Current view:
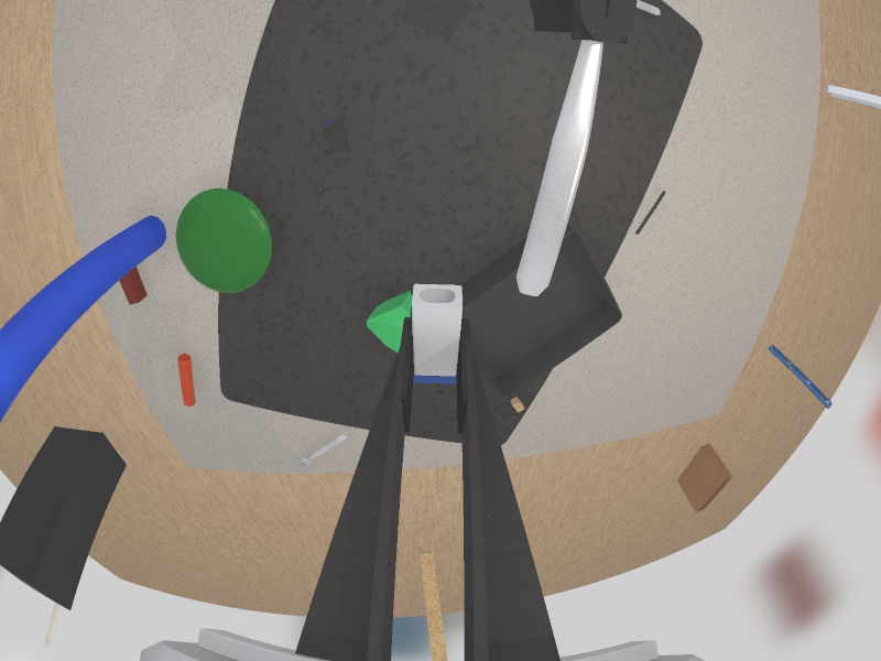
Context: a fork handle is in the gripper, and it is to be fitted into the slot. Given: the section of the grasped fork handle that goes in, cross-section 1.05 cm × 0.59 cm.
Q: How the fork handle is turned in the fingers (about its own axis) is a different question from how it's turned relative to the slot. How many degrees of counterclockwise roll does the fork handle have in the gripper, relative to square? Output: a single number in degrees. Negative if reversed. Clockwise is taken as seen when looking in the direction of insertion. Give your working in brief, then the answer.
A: Across its leading end, its midline runs from [519, 291] to [537, 295]
Square in the fingers, that would run from [521, 293] to [535, 293]
So it's rolled about 26° clockwise
Answer: -26
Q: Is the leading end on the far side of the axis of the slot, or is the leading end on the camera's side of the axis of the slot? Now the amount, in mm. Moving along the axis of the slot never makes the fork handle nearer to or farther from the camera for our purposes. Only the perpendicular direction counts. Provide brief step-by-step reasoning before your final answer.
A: Leading end at [528, 293], slot at [437, 295]
Gap along the axis ≈ 9.8 mm
Pushed straight in, it lands at [523, 316]
Its miss has a component of 9.0 px towards the camera
Scale that way ≈ 1.99 px/mm
Offset = 9.0 / 1.99 = 4.5 mm
Answer: Camera's side, 4.5 mm
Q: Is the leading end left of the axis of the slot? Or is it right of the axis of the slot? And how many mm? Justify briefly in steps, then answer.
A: Leading end at [528, 293], slot at [437, 295]
Gap along the axis ≈ 9.8 mm
Pushed straight in, it lands at [523, 316]
Its miss has a component of 87.9 px right
Scale that way ≈ 3.04 px/mm
Offset = 87.9 / 3.04 = 28.9 mm
Answer: Right, 28.9 mm
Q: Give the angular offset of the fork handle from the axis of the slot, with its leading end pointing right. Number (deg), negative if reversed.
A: -7
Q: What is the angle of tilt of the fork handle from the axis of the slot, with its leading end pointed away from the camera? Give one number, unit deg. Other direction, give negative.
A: -19
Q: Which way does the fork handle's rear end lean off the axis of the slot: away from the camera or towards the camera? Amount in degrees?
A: Away, 19°
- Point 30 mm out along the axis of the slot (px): [440, 215]
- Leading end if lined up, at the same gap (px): [438, 272]
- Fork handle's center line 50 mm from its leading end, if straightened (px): [561, 131]
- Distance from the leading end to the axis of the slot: 29.3 mm
